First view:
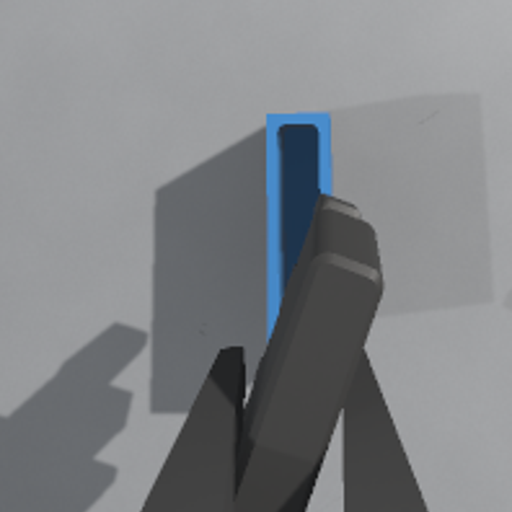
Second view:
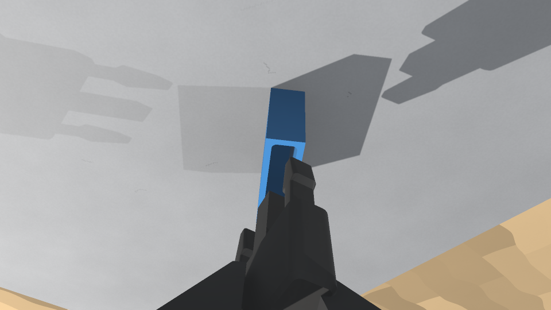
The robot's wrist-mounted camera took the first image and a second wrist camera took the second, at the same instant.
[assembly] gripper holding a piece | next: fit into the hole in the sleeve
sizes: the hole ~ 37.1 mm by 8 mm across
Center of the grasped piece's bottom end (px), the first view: (306, 290)
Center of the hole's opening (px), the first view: (299, 226)
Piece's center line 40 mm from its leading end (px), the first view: (299, 399)
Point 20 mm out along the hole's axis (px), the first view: (294, 234)
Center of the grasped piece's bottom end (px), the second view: (274, 202)
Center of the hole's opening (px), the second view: (278, 186)
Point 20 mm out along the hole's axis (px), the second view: (275, 235)
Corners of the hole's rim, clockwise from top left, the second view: (272, 144), (297, 146), (283, 222), (262, 219)
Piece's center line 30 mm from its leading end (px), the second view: (269, 283)
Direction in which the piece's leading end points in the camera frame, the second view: [0.03, -0.50, 0.87]
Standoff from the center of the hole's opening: 15.2 mm
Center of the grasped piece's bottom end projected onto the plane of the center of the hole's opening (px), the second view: (276, 166)
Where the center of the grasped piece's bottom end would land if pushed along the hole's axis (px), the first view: (309, 280)
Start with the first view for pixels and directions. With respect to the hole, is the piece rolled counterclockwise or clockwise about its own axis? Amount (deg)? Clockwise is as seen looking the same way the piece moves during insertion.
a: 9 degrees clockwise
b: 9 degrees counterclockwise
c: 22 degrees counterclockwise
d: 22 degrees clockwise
d
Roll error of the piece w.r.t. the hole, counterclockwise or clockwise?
Clockwise
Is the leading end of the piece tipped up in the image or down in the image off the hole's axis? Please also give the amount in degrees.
Up, 12 degrees
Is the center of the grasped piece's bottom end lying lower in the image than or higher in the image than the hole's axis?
Lower
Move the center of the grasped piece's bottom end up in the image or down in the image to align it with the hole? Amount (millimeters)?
Up, 9.3 mm
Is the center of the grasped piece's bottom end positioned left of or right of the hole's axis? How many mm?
Right, 1.8 mm
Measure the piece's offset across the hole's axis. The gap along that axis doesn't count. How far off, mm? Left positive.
-1.8 mm
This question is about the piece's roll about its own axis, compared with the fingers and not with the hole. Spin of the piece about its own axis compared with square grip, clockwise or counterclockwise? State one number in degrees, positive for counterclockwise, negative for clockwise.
-22
